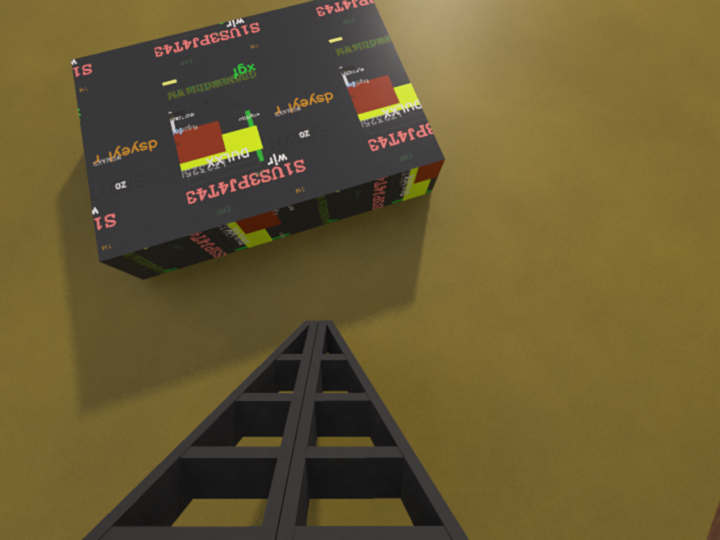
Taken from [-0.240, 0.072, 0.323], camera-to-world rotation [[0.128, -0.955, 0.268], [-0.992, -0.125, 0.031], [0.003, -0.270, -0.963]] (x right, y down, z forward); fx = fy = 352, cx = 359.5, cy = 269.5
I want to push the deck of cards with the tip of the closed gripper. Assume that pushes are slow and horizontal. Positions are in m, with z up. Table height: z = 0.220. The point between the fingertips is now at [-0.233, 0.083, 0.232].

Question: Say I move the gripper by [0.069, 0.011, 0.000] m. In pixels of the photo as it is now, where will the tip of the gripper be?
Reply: [320, 104]

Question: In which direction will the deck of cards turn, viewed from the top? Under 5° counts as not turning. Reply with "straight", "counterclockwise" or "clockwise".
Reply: counterclockwise

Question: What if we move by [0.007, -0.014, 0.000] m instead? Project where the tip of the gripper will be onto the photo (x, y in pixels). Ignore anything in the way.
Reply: [375, 313]

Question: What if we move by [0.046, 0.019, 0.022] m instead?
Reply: [261, 114]

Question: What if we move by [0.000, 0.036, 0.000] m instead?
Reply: [182, 316]
